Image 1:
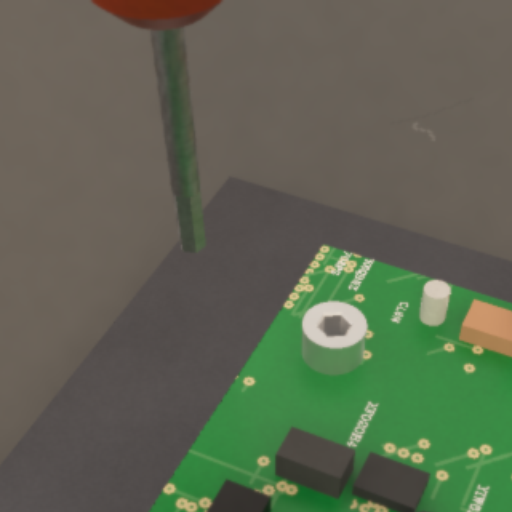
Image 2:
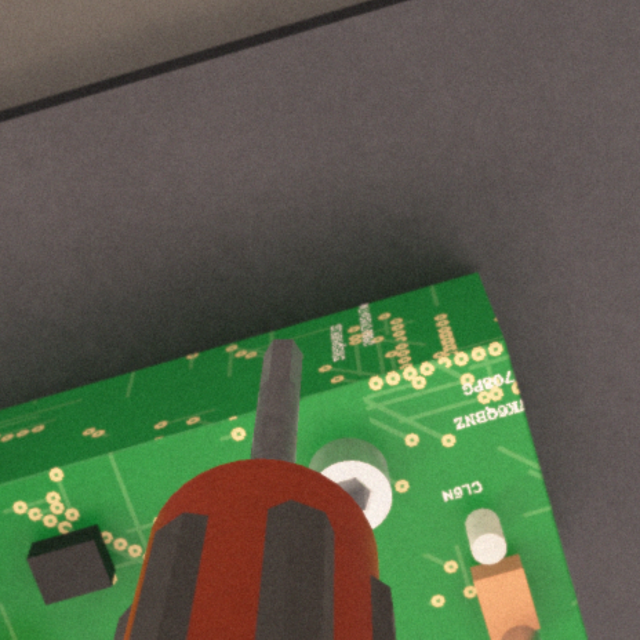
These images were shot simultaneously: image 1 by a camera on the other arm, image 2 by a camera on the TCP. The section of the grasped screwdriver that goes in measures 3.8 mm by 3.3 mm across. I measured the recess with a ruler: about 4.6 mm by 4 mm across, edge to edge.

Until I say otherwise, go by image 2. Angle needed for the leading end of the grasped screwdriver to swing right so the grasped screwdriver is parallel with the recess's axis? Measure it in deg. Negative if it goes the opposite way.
-2
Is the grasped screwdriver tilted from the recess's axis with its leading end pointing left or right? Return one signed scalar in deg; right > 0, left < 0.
2
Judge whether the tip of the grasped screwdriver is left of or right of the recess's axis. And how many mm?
left, 6 mm
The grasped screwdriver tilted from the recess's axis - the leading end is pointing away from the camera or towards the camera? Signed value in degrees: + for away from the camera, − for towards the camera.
0
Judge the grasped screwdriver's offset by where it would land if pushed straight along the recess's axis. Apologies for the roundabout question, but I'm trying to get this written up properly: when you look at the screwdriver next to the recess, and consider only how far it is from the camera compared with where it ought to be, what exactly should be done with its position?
Move it farther from the camera
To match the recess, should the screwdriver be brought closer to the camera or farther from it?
Farther
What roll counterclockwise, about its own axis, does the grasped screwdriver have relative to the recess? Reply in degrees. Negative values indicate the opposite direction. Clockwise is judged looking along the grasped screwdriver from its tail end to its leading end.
-16
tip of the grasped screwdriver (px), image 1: (192, 245)
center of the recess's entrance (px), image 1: (334, 324)
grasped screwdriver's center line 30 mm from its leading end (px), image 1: (169, 48)
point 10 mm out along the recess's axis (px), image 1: (338, 270)
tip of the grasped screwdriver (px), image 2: (283, 353)
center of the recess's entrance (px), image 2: (350, 498)
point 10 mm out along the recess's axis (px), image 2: (355, 546)
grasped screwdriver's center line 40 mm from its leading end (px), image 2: (261, 573)
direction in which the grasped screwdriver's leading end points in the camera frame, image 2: [0.00, -0.31, 0.95]
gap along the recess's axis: 7 mm
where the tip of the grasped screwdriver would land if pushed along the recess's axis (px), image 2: (283, 326)
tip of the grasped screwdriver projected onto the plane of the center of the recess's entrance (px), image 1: (195, 283)
